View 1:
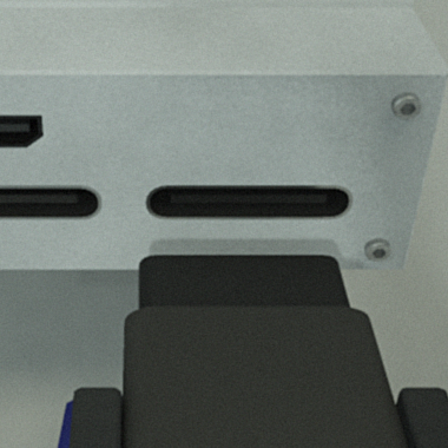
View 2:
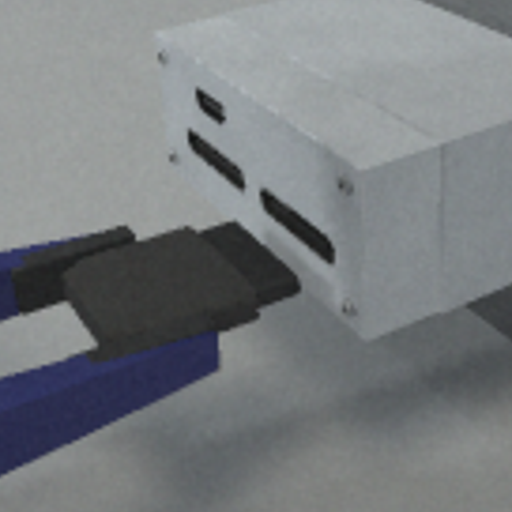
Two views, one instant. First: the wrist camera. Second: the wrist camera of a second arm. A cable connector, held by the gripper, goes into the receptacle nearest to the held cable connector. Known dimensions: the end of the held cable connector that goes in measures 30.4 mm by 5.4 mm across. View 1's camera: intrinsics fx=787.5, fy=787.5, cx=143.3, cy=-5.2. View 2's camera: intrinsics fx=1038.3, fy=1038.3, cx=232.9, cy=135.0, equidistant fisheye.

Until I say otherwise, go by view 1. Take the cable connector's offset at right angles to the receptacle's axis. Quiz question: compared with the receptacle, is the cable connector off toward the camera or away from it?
Away from it

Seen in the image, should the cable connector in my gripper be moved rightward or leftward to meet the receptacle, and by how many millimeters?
Rightward, 3.1 mm
